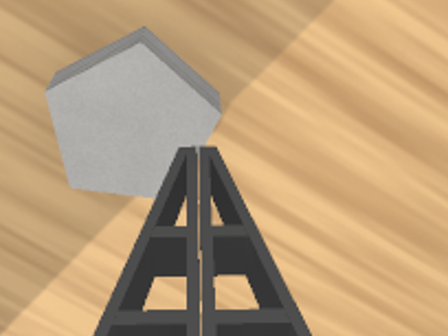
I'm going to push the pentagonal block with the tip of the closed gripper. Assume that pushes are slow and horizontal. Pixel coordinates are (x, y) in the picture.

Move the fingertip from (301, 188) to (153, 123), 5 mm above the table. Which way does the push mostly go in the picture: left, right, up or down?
left

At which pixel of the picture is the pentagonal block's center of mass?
(132, 117)

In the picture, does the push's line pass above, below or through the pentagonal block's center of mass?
Through it

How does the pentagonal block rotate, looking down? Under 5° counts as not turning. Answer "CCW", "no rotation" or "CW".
no rotation
